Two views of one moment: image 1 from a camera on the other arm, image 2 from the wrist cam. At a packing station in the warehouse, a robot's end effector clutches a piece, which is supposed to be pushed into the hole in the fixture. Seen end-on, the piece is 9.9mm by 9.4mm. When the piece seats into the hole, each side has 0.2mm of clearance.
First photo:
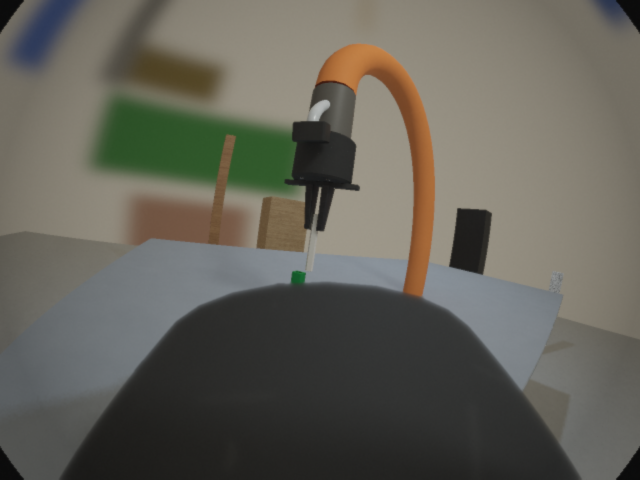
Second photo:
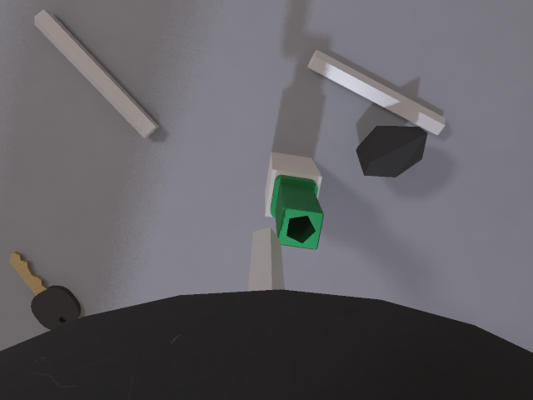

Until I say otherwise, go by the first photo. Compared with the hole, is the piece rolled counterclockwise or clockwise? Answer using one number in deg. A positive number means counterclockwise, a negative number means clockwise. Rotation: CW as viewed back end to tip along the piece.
7

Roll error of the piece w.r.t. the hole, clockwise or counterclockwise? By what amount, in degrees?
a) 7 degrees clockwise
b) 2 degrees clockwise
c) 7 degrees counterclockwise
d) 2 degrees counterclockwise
c

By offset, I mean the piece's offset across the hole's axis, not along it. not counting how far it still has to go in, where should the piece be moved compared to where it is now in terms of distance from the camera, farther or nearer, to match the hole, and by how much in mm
farther, 1.5 mm

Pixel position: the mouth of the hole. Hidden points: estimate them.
x=299, y=272

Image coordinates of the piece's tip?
x=308, y=271

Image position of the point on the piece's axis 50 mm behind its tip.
x=313, y=233

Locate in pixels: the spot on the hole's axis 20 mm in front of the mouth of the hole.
x=301, y=257

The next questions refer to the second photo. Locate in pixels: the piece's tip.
x=265, y=240

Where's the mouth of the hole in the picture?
x=300, y=228

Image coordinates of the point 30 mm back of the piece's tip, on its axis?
x=265, y=276

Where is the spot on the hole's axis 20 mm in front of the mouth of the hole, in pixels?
x=304, y=249

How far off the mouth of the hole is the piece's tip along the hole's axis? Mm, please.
3.5 mm

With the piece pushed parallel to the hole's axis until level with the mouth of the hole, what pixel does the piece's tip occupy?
x=265, y=236

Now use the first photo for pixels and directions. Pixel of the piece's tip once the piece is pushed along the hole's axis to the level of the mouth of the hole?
x=308, y=273

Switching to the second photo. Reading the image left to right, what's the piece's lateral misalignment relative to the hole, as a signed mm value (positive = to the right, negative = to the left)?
-12.3 mm

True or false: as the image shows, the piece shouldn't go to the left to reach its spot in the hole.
True
